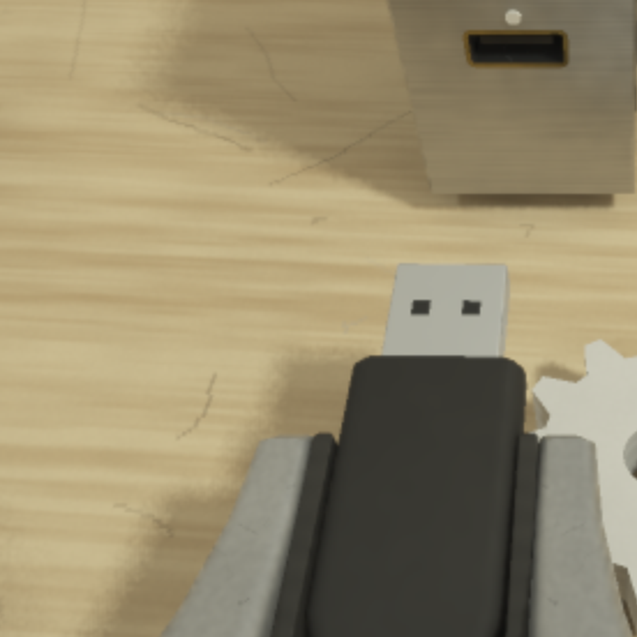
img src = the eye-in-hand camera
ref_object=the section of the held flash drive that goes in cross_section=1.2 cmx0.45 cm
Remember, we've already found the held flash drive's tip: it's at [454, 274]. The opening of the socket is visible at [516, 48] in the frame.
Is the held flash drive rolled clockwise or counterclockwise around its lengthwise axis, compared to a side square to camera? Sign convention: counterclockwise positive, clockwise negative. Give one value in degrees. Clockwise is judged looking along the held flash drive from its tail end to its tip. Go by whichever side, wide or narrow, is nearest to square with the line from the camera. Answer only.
11
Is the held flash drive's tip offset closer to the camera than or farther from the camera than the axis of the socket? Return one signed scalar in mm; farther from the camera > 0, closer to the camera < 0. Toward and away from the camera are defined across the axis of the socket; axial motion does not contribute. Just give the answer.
2.4
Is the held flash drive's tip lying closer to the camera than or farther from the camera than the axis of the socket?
farther
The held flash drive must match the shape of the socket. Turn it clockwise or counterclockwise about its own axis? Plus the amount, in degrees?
1 degree counterclockwise
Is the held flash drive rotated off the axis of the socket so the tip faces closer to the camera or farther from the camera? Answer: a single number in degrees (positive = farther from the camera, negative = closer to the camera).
-3
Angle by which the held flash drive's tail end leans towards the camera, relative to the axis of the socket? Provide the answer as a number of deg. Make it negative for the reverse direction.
-3
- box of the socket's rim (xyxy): [467, 33, 564, 63]
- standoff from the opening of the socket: 36.3 mm
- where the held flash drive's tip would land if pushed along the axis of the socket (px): [485, 58]
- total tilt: 3 degrees
